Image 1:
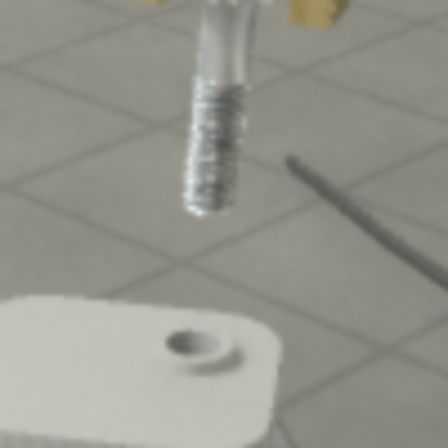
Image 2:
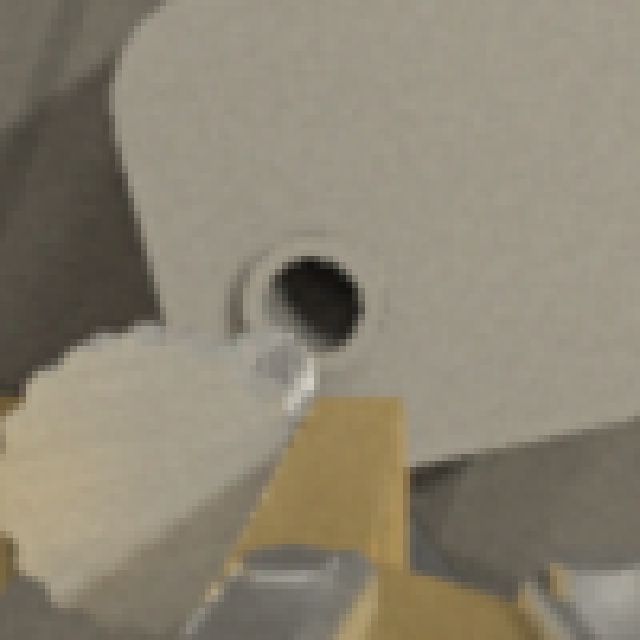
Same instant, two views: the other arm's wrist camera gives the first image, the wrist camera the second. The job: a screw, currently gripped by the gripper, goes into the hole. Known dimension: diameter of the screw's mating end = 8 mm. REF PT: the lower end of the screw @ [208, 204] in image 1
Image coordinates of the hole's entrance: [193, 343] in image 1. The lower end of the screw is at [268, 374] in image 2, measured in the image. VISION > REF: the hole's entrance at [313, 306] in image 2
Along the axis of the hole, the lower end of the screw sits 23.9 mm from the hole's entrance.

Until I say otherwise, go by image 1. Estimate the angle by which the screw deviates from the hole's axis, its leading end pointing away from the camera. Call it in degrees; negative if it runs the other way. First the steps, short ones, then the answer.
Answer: If it were straight, the screw would be seen about 66° from end-on
It's seen about 62° from end-on
Its back end leans 66 - 62 = 4° toward the camera, so its leading end points away from the camera
Final answer: 4
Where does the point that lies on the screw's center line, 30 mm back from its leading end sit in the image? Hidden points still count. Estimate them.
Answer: [228, 21]
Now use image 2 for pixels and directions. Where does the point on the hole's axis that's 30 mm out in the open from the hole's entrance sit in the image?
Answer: [263, 383]
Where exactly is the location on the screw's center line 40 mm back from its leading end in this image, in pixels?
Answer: [151, 477]
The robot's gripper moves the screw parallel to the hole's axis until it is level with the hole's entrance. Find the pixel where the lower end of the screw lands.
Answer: [307, 313]
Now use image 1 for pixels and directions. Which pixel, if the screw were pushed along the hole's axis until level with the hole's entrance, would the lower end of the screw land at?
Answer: [197, 342]
